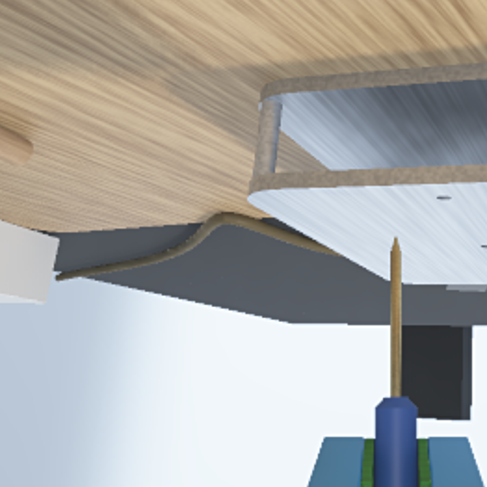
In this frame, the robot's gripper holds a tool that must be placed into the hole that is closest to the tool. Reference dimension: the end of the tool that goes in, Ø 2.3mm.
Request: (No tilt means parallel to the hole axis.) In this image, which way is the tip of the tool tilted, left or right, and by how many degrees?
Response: Left, 2.9 degrees

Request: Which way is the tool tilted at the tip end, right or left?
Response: Left

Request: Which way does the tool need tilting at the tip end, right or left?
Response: Right

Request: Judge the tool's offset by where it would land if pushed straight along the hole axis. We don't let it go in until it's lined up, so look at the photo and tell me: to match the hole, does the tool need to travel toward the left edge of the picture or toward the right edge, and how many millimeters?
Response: Toward the right edge, 10 mm

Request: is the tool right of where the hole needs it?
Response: no

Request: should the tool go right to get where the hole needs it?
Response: yes
